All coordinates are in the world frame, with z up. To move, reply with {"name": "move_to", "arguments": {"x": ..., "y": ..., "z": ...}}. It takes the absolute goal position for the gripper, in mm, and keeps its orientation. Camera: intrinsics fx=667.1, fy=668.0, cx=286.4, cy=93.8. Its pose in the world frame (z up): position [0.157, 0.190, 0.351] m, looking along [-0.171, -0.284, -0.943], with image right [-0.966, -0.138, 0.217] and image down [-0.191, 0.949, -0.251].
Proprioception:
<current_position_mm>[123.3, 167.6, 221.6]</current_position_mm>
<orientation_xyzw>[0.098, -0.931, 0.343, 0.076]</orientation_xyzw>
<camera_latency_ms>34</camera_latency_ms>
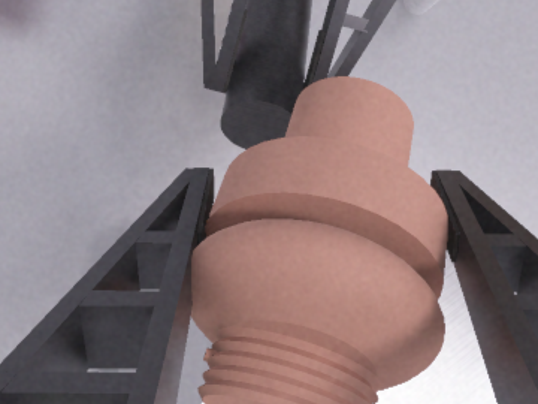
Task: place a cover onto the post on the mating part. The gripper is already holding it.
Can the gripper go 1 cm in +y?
{"name": "move_to", "arguments": {"x": 123.3, "y": 177.6, "z": 221.6}}
